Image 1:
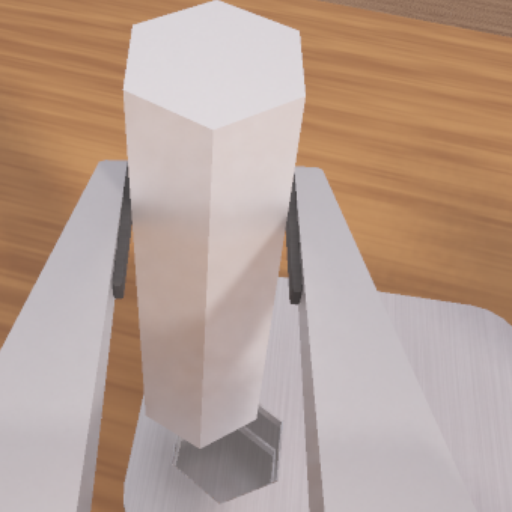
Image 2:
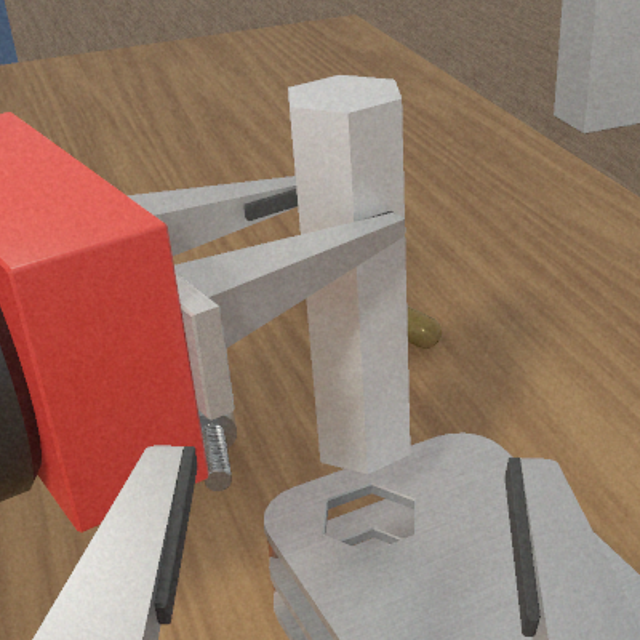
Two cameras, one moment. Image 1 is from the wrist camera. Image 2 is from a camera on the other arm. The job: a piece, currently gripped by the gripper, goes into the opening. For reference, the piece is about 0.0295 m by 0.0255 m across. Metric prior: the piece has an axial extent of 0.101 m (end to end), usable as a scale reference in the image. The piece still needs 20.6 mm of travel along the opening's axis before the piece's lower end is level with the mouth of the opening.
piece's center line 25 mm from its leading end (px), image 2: [359, 369]
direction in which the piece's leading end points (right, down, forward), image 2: [0.05, 0.82, 0.57]
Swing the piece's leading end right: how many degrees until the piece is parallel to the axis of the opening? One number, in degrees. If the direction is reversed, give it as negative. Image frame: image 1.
-1.2
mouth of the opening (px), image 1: [228, 441]
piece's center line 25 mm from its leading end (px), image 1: [204, 332]
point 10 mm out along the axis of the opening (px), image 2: [368, 490]
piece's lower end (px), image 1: [201, 387]
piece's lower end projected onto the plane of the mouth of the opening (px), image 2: [365, 497]
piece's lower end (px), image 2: [363, 443]
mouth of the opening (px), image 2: [369, 516]
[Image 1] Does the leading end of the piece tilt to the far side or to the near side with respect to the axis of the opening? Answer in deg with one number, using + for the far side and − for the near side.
0.0
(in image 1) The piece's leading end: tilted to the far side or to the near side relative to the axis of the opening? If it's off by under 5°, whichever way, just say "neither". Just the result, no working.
neither
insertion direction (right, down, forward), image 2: [0.04, 0.81, 0.58]
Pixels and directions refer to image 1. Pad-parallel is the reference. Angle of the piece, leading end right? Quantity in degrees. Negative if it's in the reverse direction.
0.0
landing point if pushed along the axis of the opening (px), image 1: [198, 425]
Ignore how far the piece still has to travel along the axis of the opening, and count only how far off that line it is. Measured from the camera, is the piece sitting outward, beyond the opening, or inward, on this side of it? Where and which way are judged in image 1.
Outward
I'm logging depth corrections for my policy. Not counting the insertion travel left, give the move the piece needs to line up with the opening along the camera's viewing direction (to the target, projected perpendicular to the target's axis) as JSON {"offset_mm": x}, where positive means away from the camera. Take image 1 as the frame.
{"offset_mm": -3.0}
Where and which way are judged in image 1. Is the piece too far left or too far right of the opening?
left
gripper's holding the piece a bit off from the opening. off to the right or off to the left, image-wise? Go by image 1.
to the left
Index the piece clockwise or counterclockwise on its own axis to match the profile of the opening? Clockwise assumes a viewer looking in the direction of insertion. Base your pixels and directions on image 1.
clockwise
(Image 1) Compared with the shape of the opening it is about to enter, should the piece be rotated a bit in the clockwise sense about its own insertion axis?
Yes
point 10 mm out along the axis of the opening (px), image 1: [230, 423]
